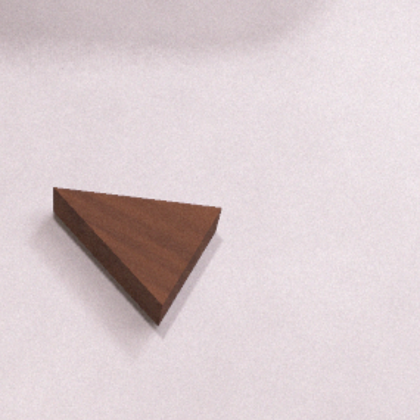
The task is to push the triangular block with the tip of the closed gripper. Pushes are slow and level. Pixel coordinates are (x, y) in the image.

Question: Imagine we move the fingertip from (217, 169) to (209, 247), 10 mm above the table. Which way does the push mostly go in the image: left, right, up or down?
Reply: down

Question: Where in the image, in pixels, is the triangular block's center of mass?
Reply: (143, 243)

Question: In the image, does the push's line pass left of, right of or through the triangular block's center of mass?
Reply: Right of it

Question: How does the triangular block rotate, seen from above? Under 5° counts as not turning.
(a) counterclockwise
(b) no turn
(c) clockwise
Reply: c
